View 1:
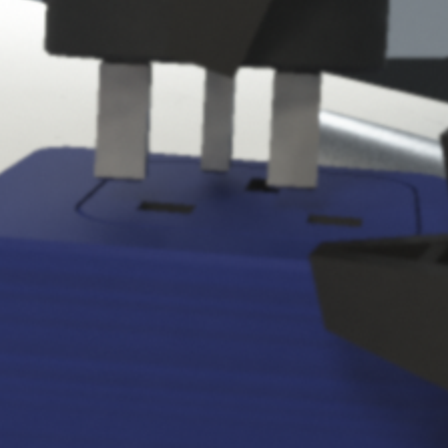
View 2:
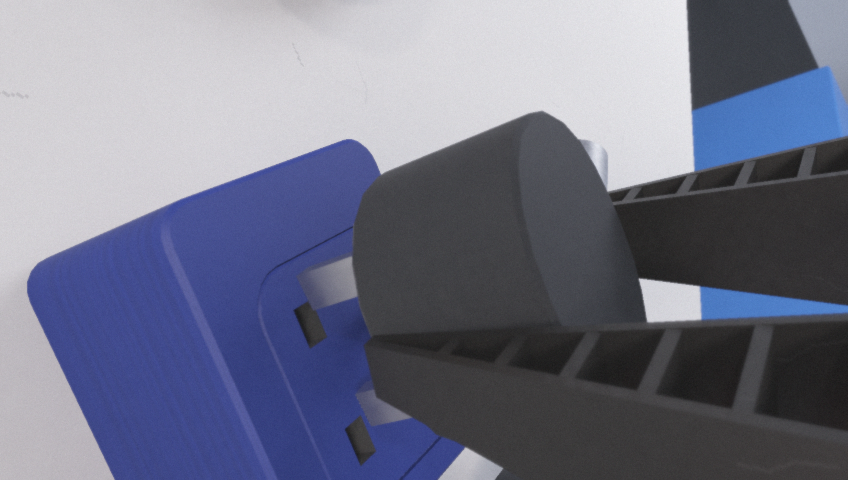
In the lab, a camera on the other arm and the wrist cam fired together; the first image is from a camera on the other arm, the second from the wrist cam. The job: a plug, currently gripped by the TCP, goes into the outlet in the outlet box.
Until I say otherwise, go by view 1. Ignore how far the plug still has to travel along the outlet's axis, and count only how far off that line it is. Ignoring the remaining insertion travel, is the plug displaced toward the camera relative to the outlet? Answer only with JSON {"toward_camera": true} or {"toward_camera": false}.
{"toward_camera": false}

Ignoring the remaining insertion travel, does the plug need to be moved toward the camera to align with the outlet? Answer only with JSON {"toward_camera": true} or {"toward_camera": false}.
{"toward_camera": true}

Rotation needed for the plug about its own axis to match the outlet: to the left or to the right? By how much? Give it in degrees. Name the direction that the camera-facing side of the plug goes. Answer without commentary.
left, 4 deg

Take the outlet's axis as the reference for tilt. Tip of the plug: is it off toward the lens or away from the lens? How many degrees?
Toward the lens, 7°

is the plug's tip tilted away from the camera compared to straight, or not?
no

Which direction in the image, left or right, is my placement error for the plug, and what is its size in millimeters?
Left, 6 mm

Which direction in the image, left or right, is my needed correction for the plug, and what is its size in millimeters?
Right, 6 mm

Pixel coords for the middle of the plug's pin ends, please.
(212, 176)

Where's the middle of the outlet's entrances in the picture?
(258, 197)

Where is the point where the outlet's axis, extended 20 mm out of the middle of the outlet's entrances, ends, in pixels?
(267, 53)

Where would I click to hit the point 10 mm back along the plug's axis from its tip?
(215, 103)

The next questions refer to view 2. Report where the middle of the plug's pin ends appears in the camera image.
(363, 322)

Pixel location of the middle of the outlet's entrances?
(367, 358)

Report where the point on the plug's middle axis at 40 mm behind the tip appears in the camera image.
(571, 260)

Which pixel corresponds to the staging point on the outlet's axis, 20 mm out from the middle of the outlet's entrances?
(457, 340)

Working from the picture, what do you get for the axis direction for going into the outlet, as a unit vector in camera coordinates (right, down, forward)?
[-0.78, 0.24, 0.58]

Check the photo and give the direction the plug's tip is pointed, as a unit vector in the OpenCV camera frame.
[-0.83, 0.29, 0.48]

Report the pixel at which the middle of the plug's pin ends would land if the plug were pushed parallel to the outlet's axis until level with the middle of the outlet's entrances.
(353, 324)

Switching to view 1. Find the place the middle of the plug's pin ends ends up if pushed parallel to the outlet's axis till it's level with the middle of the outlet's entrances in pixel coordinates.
(211, 193)

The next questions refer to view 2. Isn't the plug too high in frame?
Yes

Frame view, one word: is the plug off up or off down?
up
